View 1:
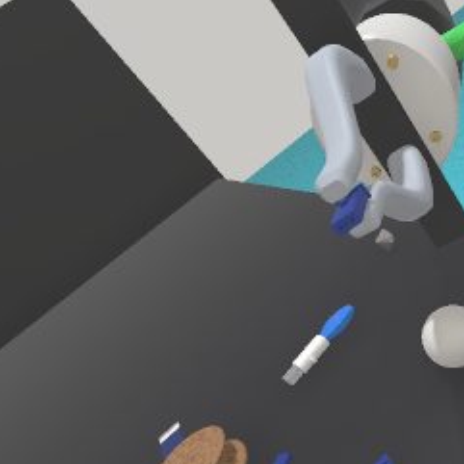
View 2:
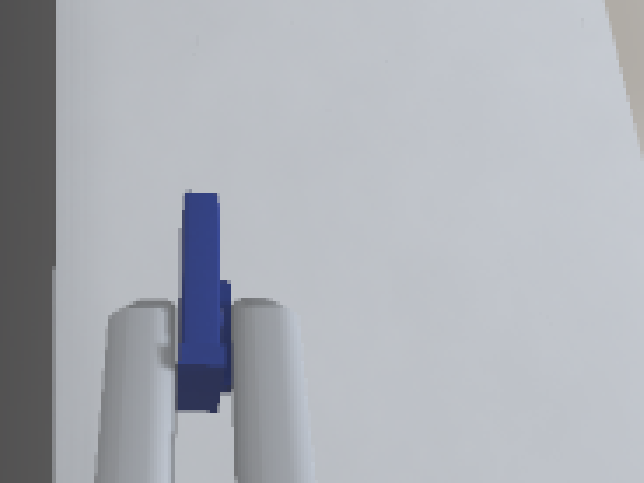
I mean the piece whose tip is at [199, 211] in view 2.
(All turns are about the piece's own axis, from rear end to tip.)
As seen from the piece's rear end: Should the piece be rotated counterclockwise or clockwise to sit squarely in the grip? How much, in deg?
4.2 degrees counterclockwise
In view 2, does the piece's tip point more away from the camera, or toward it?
away
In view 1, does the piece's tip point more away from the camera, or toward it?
toward
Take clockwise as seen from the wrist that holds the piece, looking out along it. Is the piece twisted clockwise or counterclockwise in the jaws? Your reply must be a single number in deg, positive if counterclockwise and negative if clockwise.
-4.2
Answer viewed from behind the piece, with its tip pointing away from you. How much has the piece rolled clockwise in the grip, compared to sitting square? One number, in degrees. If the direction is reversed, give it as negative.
4.2
